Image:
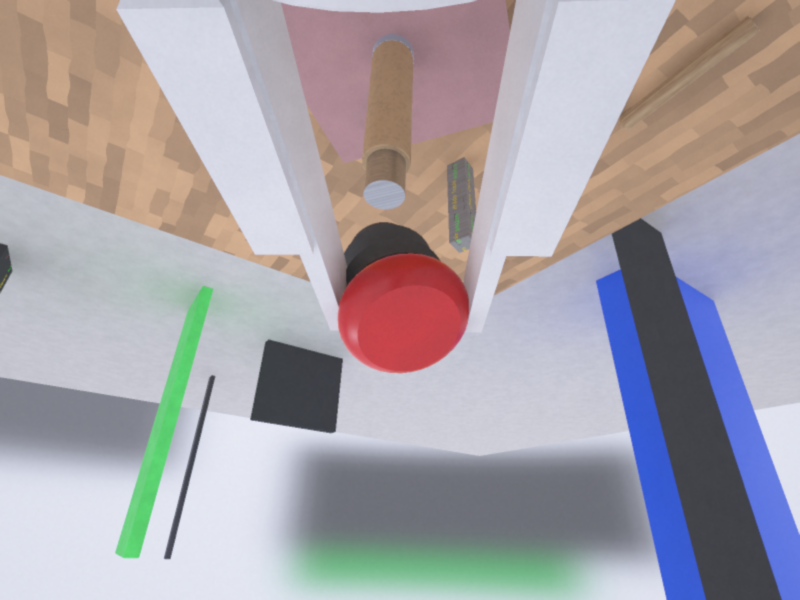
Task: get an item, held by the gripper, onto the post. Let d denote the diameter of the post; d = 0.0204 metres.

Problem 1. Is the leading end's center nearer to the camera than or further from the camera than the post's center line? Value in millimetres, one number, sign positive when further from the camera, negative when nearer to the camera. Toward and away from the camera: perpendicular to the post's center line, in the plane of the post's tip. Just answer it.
5.7
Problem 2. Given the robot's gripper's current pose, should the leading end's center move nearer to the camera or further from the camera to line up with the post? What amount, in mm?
nearer, 5.7 mm
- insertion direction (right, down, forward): [0.03, -0.88, 0.48]
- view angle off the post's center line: 48°
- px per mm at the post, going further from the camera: 1.4
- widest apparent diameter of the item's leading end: 67 px
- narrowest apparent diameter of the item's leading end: 59 px
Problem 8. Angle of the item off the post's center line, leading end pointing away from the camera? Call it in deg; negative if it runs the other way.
30
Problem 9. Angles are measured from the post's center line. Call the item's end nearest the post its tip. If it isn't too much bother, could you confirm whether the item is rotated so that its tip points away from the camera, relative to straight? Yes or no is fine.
Yes
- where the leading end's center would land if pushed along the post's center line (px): (385, 203)
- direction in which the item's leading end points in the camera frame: [-0.19, -0.53, 0.83]
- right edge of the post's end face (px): (405, 197)
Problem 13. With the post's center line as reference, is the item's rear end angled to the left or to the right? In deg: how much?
right, 10°
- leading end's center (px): (382, 253)
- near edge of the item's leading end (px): (380, 221)
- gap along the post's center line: 30.3 mm
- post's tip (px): (384, 195)
